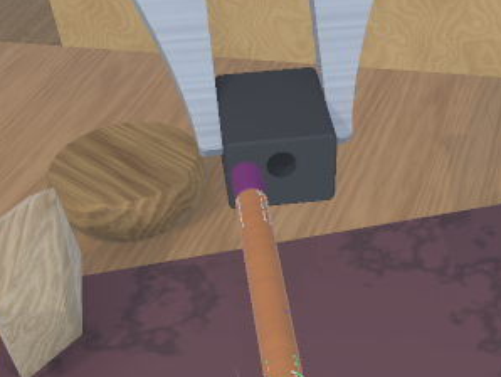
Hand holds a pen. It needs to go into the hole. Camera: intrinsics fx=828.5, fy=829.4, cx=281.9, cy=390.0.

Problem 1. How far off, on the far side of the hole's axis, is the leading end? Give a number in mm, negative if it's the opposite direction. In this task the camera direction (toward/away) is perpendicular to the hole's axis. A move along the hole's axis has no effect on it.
-17.3
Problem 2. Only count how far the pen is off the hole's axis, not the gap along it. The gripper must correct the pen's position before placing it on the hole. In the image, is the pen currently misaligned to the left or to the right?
To the left
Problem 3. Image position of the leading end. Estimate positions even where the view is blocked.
(246, 172)
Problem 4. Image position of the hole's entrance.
(281, 164)
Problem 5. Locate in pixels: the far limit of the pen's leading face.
(248, 182)
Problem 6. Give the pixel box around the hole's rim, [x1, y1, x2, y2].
[266, 152, 296, 177]
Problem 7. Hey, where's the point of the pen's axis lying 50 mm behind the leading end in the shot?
(271, 312)
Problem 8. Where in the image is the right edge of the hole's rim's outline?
(296, 161)
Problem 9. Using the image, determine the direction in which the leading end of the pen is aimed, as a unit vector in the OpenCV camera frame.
[-0.14, -0.77, 0.62]
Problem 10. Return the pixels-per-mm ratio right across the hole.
3.5
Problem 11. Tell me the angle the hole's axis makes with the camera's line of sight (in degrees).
36.6°
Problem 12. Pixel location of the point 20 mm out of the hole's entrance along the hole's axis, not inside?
(291, 208)
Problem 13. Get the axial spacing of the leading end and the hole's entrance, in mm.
23.3 mm
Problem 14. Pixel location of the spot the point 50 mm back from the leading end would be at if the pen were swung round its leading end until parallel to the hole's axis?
(271, 312)
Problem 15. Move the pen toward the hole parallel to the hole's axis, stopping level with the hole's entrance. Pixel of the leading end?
(236, 120)
